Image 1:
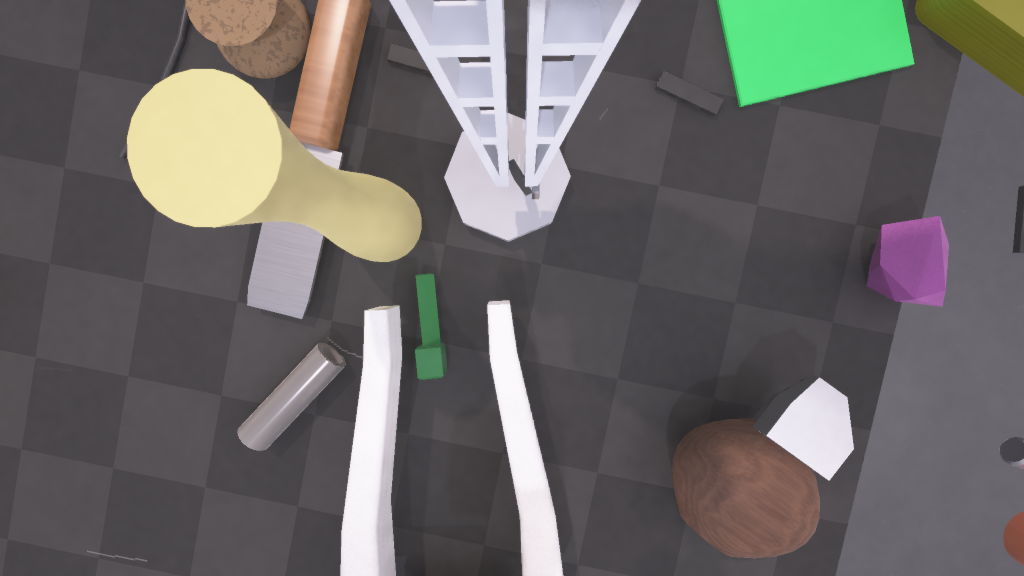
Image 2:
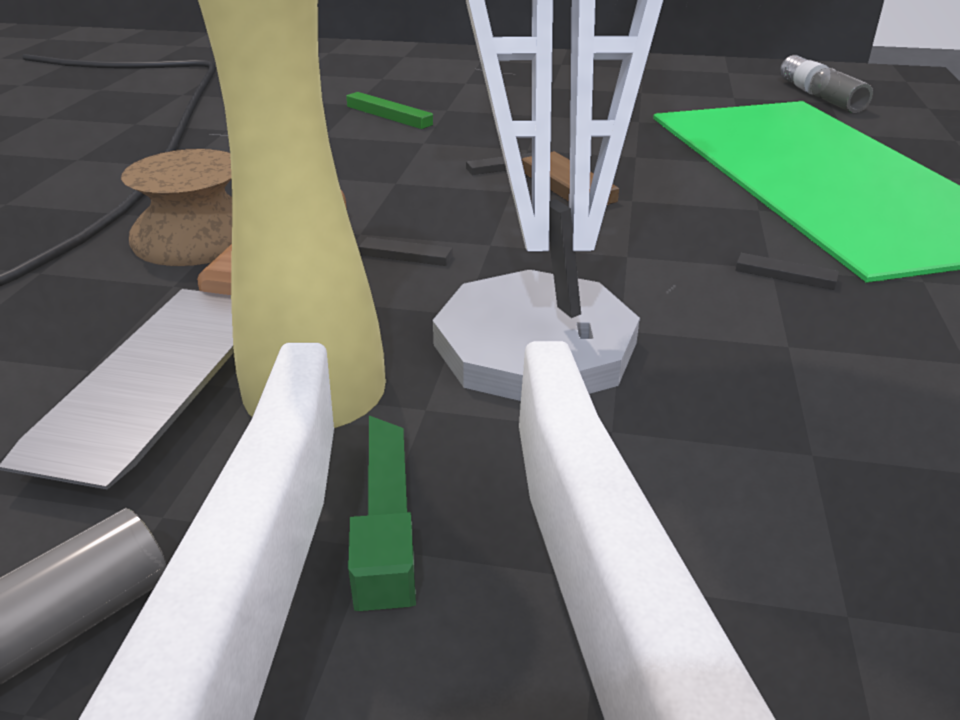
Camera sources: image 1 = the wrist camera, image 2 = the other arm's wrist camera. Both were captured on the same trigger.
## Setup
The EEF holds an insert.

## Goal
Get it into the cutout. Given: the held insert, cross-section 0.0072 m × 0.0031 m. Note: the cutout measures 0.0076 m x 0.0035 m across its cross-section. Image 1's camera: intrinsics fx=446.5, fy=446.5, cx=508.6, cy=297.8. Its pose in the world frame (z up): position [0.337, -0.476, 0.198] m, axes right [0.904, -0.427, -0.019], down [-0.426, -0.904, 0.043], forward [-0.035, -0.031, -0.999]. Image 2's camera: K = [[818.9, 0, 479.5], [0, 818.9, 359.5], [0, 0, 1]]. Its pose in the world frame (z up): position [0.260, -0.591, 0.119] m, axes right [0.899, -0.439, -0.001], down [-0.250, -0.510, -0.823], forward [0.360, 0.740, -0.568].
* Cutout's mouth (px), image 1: (535,189)
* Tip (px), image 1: (525,186)
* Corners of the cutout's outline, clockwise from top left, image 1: (531,180), (539,180), (539,198), (531,199)
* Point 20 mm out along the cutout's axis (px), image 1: (537,179)
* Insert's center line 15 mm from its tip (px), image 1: (520,178)
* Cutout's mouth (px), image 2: (584,330)
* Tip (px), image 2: (569,310)
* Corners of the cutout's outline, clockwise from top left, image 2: (576,322), (589,322), (593,338), (579,338)
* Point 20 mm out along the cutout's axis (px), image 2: (590,259)
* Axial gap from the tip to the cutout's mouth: 6 mm
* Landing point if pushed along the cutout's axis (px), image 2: (567,329)
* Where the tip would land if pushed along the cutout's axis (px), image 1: (525,189)
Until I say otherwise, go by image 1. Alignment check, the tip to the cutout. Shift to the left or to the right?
Right
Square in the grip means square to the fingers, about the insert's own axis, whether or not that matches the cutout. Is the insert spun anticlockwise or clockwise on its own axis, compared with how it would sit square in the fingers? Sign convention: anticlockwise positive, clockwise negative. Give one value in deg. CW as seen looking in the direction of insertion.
25
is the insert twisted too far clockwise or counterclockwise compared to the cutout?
counterclockwise
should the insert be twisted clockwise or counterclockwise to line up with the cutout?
clockwise
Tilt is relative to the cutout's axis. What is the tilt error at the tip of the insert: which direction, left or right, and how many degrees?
Right, 9°
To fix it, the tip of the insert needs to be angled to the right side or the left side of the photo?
It needs to be angled to the left side.
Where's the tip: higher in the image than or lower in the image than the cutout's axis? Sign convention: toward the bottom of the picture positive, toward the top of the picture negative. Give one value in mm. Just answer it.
0
